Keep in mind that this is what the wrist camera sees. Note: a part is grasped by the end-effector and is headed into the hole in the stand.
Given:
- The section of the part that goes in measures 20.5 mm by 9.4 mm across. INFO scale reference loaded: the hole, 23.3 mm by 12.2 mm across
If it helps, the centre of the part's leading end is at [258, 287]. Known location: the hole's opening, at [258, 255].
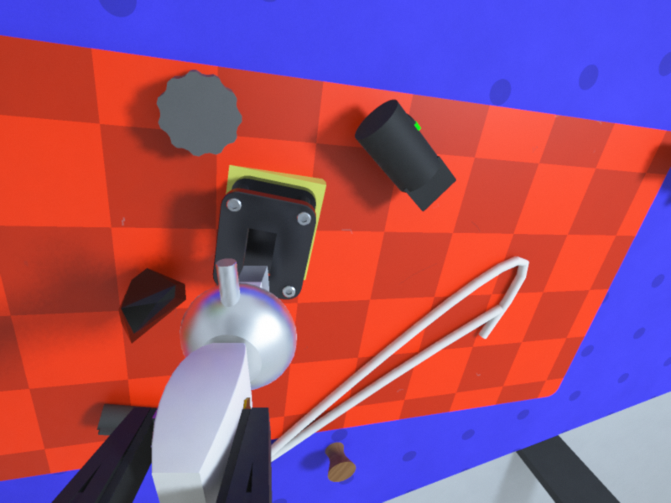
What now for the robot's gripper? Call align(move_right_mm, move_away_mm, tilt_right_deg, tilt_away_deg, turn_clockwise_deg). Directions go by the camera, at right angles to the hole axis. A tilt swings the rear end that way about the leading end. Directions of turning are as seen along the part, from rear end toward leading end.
align(-3.5, -8.0, 3, -1, 13)
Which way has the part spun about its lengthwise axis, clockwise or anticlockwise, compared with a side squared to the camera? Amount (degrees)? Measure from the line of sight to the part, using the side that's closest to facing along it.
22° anticlockwise
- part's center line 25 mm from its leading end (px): [245, 321]
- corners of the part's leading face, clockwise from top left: [245, 265], [267, 265], [270, 307], [249, 307]
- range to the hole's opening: 17.1 cm
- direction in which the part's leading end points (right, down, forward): [0.00, -0.40, 0.91]
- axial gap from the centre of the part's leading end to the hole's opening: 0.0123 m
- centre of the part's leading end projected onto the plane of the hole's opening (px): [261, 273]
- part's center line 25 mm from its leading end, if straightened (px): [248, 322]
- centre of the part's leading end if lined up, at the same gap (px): [254, 268]
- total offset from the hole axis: 0.0087 m
